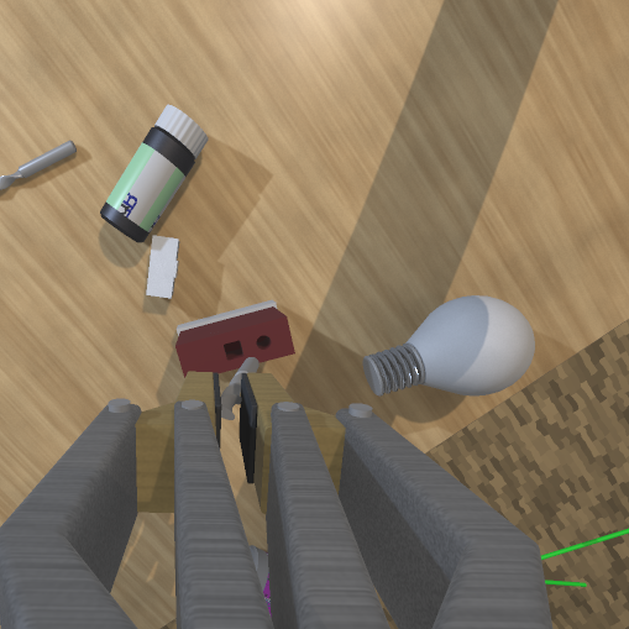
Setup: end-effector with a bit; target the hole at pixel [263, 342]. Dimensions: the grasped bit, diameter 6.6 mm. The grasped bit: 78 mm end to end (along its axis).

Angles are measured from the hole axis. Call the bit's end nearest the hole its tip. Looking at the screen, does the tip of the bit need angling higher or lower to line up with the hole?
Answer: Higher
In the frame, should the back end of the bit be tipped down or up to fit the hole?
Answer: down
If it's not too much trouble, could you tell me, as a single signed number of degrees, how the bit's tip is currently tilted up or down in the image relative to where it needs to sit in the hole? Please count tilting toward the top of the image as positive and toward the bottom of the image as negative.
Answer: -5°
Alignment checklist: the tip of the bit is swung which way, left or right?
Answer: right
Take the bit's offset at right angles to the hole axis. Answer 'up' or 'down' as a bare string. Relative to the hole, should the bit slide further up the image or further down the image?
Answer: up
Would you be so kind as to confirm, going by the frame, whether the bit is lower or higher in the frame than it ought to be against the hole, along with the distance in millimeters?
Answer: Lower, 3.9 mm
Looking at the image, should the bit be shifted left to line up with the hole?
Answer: No
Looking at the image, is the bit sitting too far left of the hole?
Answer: Yes
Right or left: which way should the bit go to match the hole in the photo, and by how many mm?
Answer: Right, 9.1 mm
